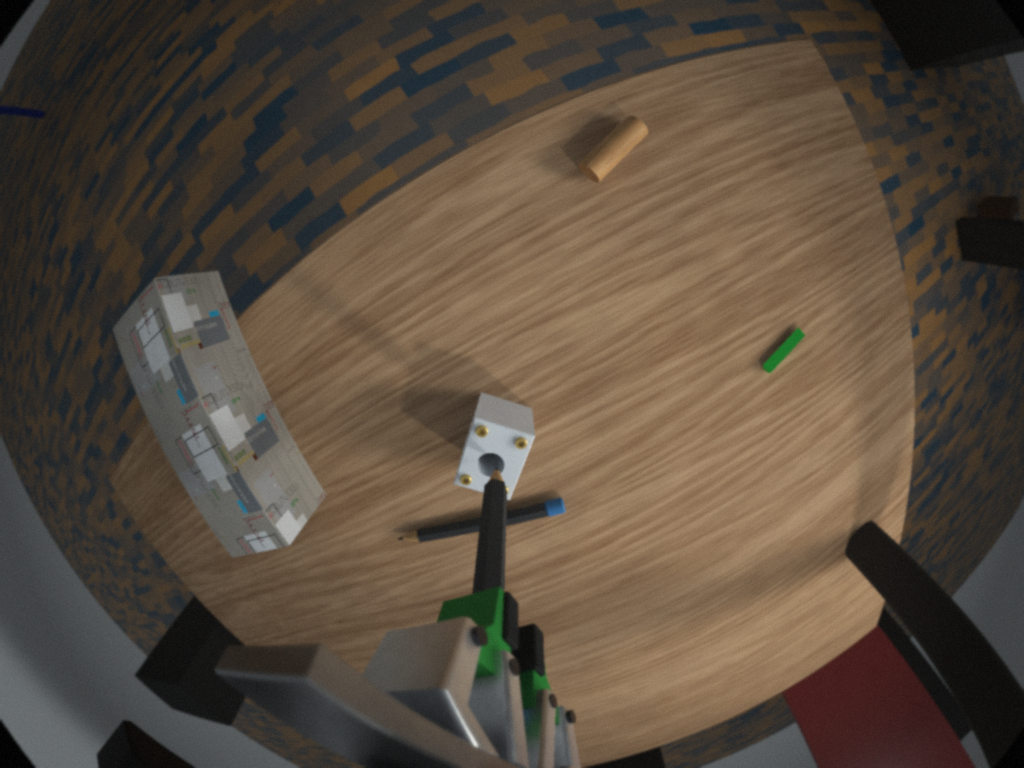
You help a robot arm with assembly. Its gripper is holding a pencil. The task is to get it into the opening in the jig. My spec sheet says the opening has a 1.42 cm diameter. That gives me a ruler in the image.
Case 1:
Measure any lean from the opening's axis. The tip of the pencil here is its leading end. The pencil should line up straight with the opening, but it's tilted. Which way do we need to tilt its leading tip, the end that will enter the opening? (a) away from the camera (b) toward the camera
a

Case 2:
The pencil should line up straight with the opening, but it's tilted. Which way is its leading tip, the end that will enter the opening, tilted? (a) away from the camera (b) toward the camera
b

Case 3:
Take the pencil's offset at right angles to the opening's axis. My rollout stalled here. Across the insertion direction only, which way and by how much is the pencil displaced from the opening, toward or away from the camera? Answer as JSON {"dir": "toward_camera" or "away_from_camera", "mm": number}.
{"dir": "toward_camera", "mm": 2.3}

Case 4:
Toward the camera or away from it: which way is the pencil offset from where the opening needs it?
Toward

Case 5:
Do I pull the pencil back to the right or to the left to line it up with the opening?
left

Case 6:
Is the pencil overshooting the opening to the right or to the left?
right
